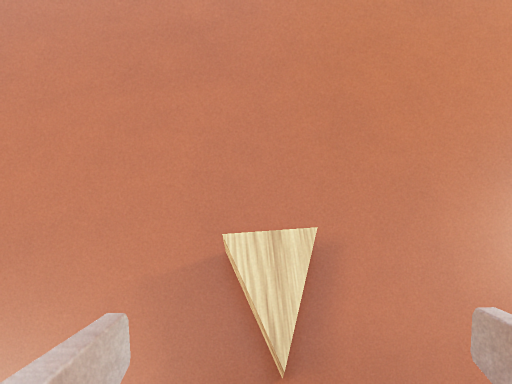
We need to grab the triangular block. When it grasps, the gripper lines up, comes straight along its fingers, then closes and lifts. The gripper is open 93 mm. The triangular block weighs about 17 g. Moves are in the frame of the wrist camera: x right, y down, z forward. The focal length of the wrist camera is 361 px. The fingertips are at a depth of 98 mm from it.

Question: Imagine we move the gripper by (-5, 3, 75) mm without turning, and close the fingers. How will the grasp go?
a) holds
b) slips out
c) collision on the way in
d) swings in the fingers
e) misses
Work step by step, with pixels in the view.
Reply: Open fingertips: (174, 281) and (368, 278)
Their height above the table: 6 mm
Way in: clear.
The fingers overlap it by 25 mm from their tips.
Width at the pads: 34 mm
Once gripped, the pads press on it about 20° from head-on.
Weight: about 17 g
Center of mass: (273, 279)
The pads can hold that.
Answer: a
